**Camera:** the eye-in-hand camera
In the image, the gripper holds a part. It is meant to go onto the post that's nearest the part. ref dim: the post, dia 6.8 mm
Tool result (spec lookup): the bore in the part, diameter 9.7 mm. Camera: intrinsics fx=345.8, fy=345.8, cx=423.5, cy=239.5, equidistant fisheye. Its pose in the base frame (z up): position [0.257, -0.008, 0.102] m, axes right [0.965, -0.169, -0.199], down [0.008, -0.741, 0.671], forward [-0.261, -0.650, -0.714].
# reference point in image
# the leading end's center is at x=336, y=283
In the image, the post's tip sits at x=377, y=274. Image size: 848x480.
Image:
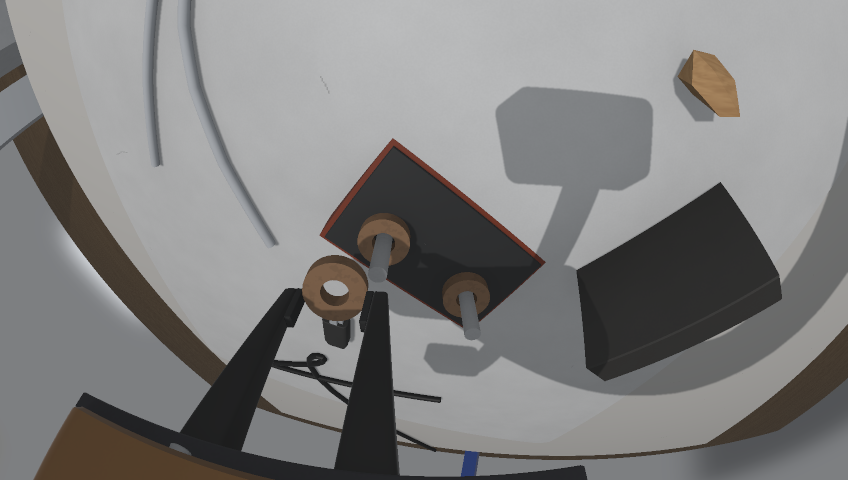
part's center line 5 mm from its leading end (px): x=335, y=290
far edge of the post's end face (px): x=375, y=282
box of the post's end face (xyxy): [368, 266, 387, 282]
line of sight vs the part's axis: 28.6°
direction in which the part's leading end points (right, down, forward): [-0.11, -0.35, 0.93]
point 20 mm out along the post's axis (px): x=370, y=311
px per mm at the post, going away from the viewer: 2.3
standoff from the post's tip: 6 mm
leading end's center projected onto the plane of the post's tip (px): x=340, y=273
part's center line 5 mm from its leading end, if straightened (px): x=333, y=292

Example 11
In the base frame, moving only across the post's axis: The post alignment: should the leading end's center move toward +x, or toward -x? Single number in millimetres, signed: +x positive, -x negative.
13

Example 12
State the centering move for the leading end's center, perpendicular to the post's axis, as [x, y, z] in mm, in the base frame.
[12.9, -2.7, -2.7]

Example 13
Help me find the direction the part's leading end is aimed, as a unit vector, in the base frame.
[-0.35, -0.33, -0.88]

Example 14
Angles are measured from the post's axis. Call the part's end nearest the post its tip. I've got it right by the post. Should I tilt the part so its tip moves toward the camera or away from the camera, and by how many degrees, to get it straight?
Tip toward the camera, 9.2°

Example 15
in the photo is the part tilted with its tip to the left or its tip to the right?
left
